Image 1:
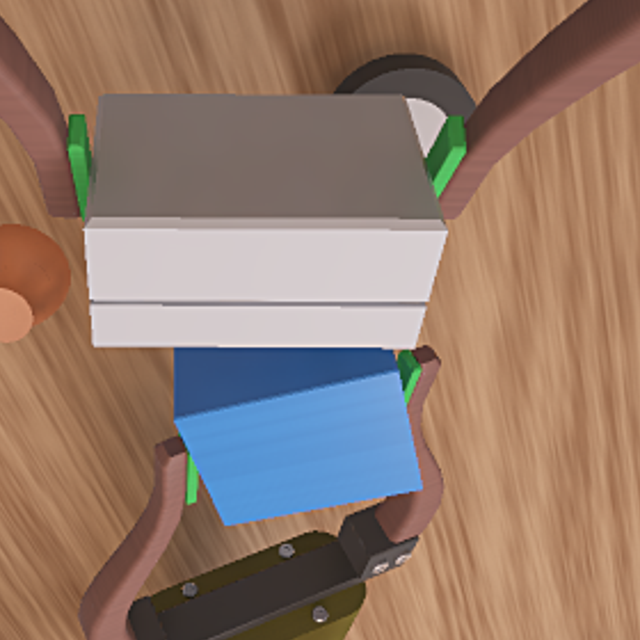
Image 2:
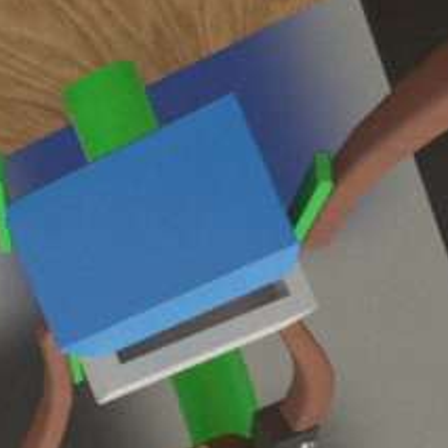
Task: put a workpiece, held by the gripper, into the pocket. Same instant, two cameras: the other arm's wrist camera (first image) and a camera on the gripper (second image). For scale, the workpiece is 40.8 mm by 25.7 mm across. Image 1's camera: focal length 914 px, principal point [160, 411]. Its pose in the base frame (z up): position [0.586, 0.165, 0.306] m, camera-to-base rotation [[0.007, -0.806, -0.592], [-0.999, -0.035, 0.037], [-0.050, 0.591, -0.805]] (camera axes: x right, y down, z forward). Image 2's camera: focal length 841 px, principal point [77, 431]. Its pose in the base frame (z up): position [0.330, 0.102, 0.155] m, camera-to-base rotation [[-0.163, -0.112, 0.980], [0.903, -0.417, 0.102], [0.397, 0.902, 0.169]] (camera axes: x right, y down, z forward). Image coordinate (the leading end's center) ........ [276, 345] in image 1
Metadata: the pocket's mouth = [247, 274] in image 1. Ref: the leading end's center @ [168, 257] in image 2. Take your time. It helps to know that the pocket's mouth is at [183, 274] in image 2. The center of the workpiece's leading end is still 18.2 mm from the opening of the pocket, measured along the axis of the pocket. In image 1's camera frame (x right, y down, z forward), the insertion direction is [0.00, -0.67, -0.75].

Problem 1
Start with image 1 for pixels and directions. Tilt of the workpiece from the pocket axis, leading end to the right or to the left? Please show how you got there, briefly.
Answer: Leading end at [276, 345]
30 mm back along its center line: [309, 444]
If it were straight, that would be at [263, 447]
The difference has a component of 45.3 px to the right
At about 4.79 px/mm, that's 45.3 / 4.79 = 9.5 mm
Its rear end leans asin(9.5 / 30) = 18° that way, so its leading end points to the left
Answer: Left
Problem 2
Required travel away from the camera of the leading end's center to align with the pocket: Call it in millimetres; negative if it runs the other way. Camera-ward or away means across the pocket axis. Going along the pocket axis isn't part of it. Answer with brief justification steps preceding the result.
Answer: Image 1: leading end at [276, 345], pocket at [247, 274]
Image 2: leading end at [168, 257], pocket at [183, 274]
Let g be the gap along the axis, d the offset away from image 1's camera, and s the offset to the right in image 1
s ≈ 6.5 mm
In image 1 it looks 12.8 mm out along the axis: 0.77 g - 0.64 d + 0.02 s = 12.8
In image 2 it looks -4.4 mm across the axis (right is positive): -0.93 d - 0.38 s = -4.4
Solving: g = 18.2 mm, d = 2.1 mm
Answer: -2.1
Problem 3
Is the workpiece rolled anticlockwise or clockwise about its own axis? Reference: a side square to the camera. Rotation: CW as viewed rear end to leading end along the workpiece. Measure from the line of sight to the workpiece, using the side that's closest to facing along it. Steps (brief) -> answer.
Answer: Across its leading end, its midline runs from [173, 369] to [386, 320]
Square to the camera, that would run from [174, 380] to [383, 309]
So it's rolled about 8° anticlockwise
Answer: Anticlockwise
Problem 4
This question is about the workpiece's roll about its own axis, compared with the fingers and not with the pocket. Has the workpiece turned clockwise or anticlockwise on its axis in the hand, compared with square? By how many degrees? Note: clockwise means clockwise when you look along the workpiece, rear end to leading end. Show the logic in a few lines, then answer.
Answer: Across its leading end, its midline runs from [173, 369] to [386, 320]
Square in the fingers, that would run from [181, 398] to [371, 293]
So it's rolled about 23° anticlockwise
Answer: Anticlockwise, 23 degrees
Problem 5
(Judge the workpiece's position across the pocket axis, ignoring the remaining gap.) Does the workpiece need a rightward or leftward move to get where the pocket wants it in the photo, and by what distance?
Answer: Leftward, 6.5 mm
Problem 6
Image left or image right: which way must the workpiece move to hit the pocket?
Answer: Image left
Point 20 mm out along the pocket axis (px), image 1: [240, 356]
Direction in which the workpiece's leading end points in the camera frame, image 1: [-0.32, -0.64, -0.70]
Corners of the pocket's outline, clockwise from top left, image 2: [73, 254], [243, 187], [290, 294], [120, 364]
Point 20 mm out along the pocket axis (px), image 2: [203, 248]
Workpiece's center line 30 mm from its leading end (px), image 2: [148, 231]
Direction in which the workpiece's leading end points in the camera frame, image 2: [0.21, -0.06, 0.98]
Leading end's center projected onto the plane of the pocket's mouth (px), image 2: [153, 280]
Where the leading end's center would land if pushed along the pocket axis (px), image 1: [286, 269]
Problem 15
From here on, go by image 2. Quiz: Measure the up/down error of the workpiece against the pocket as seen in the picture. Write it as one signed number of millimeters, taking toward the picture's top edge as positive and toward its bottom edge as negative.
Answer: -1.5 mm
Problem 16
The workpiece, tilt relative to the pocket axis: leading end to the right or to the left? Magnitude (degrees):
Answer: Right, 17 degrees
